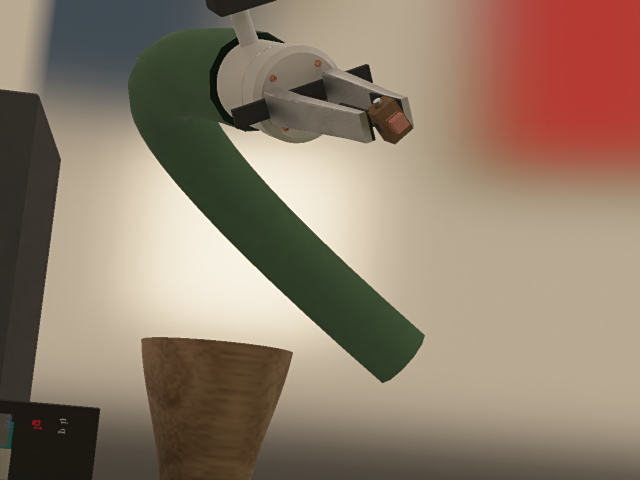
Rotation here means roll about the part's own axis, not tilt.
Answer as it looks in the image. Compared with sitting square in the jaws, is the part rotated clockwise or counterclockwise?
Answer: counterclockwise
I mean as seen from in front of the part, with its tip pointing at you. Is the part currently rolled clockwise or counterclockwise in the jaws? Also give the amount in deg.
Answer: counterclockwise, 21.7°
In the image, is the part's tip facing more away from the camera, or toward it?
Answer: toward
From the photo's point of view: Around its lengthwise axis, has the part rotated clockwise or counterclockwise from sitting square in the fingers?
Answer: counterclockwise
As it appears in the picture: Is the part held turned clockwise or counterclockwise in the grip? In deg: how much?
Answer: counterclockwise, 21.7°
